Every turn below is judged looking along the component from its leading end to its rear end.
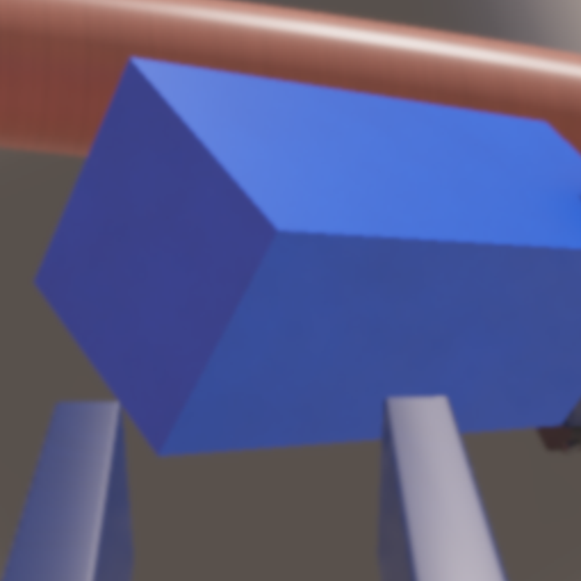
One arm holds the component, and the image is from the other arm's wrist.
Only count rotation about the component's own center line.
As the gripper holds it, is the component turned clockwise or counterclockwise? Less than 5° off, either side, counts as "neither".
Counterclockwise
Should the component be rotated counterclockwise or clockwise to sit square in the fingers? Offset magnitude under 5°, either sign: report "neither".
Clockwise
